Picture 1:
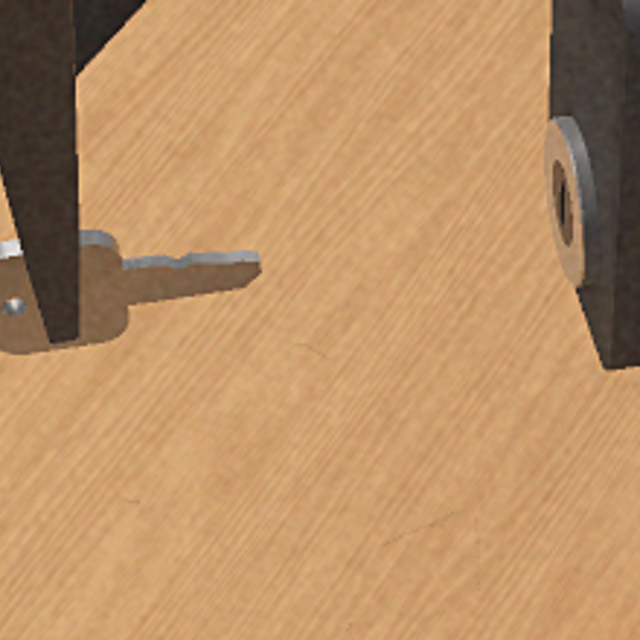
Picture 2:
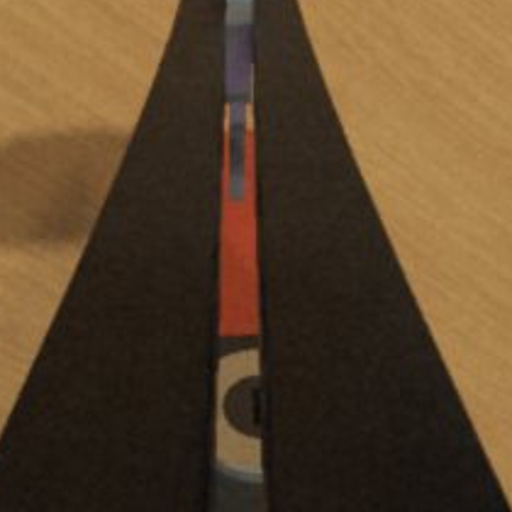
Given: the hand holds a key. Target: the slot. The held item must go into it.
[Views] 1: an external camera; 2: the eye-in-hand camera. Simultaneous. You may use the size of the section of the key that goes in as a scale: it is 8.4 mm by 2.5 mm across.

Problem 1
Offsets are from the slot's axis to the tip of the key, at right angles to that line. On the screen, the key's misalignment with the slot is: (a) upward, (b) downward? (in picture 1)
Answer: (b) downward
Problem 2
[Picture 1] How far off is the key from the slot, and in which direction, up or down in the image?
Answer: 1.9 mm down
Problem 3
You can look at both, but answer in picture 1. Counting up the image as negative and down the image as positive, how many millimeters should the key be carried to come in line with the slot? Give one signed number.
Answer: -1.9 mm
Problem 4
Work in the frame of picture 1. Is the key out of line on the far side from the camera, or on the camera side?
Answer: On the camera side, 4.4 mm.
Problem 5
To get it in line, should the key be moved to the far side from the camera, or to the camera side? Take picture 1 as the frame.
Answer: To the far side from the camera, 4.4 mm.
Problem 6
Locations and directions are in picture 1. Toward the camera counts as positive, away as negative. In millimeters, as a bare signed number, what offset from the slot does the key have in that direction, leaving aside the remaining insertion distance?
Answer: 4.4
